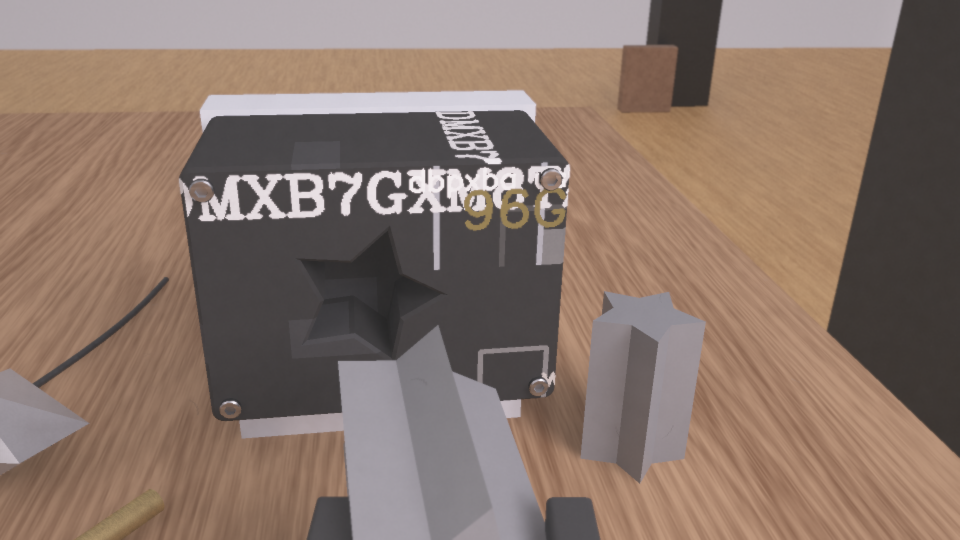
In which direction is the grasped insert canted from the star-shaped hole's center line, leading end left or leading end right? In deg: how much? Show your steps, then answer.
Leading end at [411, 397]
30 mm back along its center line: [430, 488]
If it were straight, that would be at [424, 484]
The difference has a component of 6.3 px right
At about 5.19 px/mm, that's 6.3 / 5.19 = 1.2 mm
Its tail end leans asin(1.2 / 30) = 2° that way, so its leading end points left
Answer: Left, 2°
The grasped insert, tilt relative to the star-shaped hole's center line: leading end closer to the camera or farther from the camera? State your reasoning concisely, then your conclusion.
Leading end at [411, 397]
30 mm back along its center line: [430, 488]
If it were straight, that would be at [424, 484]
The difference has a component of 5.8 px farther from the camera
At about 4.07 px/mm, that's 5.8 / 4.07 = 1.4 mm
Its tail end leans asin(1.4 / 30) = 3° that way, so its leading end points closer to the camera
Answer: Closer
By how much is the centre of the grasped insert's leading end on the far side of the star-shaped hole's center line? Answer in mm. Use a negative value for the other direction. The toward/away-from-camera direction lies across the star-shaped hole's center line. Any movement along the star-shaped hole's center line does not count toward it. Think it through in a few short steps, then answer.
Leading end at [411, 397], star-shaped hole at [366, 299]
Gap along the axis ≈ 45.2 mm
Pushed straight in, it lands at [398, 305]
Its miss has a component of 9.1 px farther from the camera
Scale that way ≈ 3.24 px/mm
Offset = 9.1 / 3.24 = 2.8 mm
Answer: 2.8
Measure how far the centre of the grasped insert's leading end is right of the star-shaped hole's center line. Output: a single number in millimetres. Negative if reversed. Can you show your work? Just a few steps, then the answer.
Leading end at [411, 397], star-shaped hole at [366, 299]
Gap along the axis ≈ 45.2 mm
Pushed straight in, it lands at [398, 305]
Its miss has a component of 31.0 px right
Scale that way ≈ 3.67 px/mm
Offset = 31.0 / 3.67 = 8.4 mm
Answer: 8.4
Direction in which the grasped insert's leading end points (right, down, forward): [-0.20, -0.46, 0.87]
